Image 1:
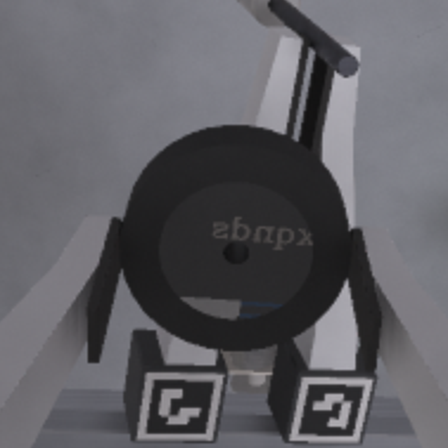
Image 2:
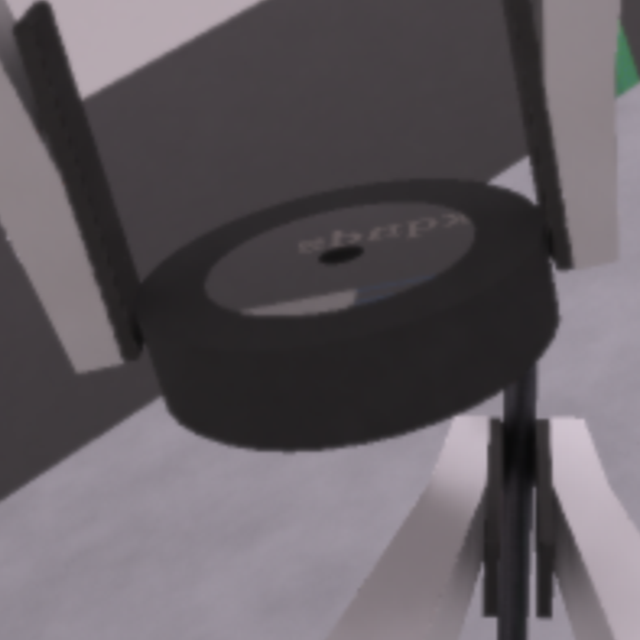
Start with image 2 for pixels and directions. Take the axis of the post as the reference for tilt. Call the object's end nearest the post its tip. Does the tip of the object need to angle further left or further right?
Further left
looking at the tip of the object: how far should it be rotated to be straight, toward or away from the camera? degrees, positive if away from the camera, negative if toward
-3°
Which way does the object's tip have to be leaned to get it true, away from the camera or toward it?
Toward
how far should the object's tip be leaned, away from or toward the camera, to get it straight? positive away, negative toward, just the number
-3°
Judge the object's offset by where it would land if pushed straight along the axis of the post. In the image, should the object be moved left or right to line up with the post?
Right
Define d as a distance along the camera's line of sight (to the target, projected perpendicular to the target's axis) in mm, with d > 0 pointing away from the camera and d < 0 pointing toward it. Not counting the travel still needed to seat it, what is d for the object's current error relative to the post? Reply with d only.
-27.9
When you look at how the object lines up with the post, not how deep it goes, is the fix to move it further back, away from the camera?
Yes
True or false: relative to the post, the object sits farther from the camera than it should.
False
